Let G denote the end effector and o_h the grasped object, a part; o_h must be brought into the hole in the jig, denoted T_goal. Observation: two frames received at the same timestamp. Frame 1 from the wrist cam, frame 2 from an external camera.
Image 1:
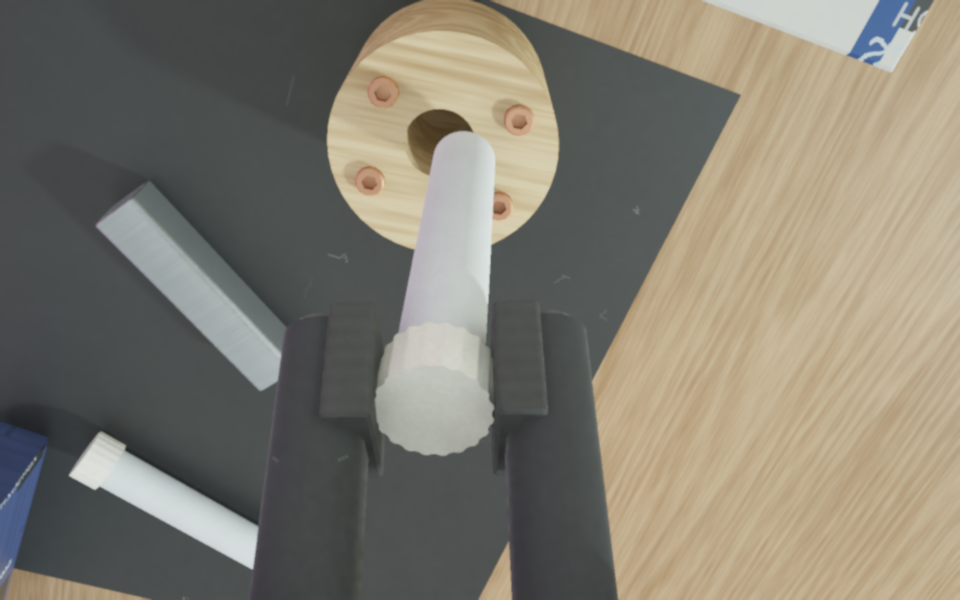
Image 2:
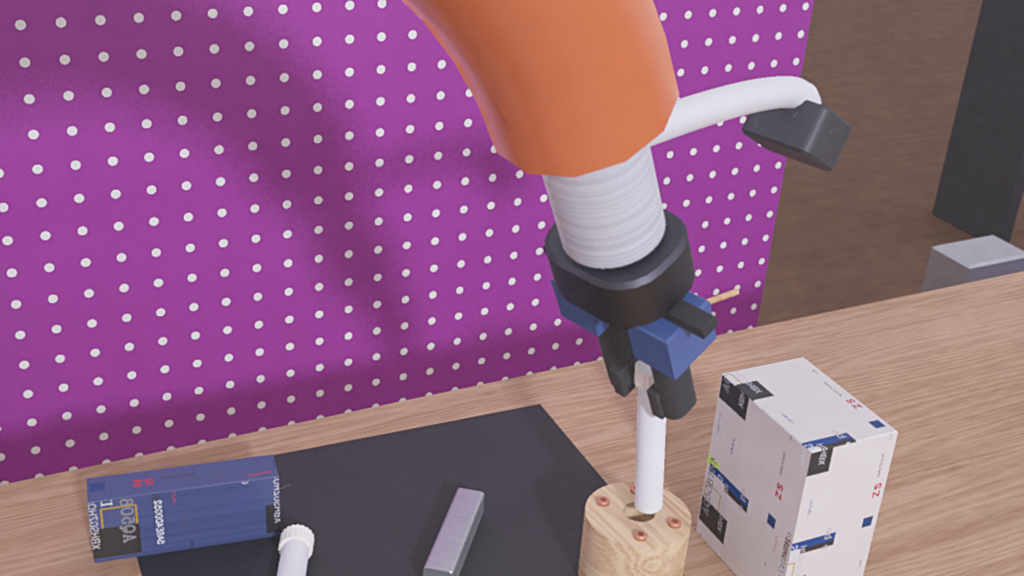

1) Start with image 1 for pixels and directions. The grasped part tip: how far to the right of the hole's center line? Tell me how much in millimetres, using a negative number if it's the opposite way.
+6
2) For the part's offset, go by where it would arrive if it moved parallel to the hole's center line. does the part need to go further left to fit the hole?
yes
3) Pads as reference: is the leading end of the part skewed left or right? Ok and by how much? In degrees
right, 4°
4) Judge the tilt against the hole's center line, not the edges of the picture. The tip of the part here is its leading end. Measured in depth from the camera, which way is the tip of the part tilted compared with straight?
Toward the camera
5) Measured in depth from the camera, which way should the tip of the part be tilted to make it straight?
Away from the camera
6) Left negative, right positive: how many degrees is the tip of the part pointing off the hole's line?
2°
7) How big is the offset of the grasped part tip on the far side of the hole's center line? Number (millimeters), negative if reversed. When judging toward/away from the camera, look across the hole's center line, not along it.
0
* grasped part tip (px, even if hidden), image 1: (464, 158)
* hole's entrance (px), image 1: (440, 143)
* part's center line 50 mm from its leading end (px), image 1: (448, 286)
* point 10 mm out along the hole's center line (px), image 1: (438, 159)
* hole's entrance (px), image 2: (639, 511)
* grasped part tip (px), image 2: (648, 506)
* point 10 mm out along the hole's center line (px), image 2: (641, 495)
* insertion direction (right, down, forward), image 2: [-0.06, 0.89, 0.45]
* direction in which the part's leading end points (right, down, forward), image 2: [0.03, 0.88, 0.48]
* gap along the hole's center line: 7 mm
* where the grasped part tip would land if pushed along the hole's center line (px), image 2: (646, 517)
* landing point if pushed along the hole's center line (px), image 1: (464, 147)
